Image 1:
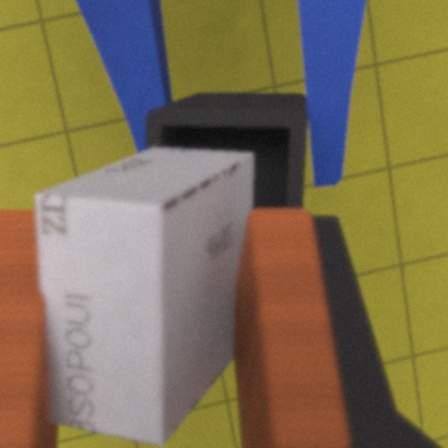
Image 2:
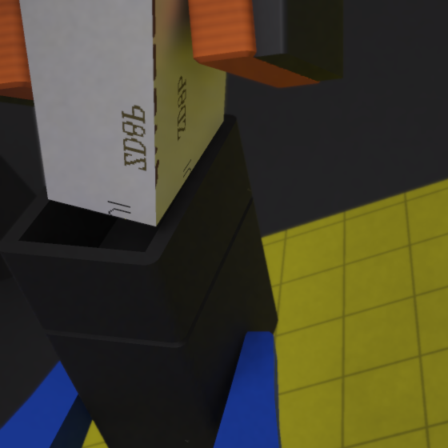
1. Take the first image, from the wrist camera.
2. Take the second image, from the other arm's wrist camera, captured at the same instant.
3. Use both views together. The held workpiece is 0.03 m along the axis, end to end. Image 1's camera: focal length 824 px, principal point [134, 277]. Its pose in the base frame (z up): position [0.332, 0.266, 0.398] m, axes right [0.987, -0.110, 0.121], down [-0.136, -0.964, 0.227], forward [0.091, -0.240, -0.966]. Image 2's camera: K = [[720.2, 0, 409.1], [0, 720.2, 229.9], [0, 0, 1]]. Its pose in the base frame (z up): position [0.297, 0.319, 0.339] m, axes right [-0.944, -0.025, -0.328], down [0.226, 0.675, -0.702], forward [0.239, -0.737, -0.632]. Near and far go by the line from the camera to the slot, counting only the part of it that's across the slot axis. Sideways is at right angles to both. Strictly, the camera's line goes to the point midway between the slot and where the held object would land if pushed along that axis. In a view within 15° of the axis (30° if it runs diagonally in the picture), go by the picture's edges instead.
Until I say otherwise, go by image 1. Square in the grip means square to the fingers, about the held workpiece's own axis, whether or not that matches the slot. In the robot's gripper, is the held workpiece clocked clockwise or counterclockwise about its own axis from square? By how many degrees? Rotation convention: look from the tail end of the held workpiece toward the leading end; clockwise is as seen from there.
counterclockwise, 1°
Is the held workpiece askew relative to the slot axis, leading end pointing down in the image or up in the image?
up
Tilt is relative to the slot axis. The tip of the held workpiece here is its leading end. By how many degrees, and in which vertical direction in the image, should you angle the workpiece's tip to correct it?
3° down
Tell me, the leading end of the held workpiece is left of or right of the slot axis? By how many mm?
left, 2 mm
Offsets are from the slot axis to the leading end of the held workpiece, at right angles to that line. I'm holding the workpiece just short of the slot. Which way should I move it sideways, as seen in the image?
Right.
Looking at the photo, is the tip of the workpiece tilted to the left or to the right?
To the right.
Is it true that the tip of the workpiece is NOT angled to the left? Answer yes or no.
yes
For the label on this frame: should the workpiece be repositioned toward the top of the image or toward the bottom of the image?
Top
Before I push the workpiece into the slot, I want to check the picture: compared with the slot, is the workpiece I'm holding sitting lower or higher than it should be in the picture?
lower
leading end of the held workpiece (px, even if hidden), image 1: [202, 244]
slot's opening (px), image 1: [221, 233]
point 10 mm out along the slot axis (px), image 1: [213, 250]
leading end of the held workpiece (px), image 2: [144, 159]
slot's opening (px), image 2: [129, 175]
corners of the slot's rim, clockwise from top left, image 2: [116, 114], [221, 122], [145, 252], [18, 240]
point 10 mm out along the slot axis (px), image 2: [106, 111]
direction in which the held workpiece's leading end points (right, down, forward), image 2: [-0.21, 0.73, 0.64]
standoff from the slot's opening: 2 mm
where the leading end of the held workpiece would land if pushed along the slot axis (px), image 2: [148, 171]
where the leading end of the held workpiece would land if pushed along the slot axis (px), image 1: [204, 241]
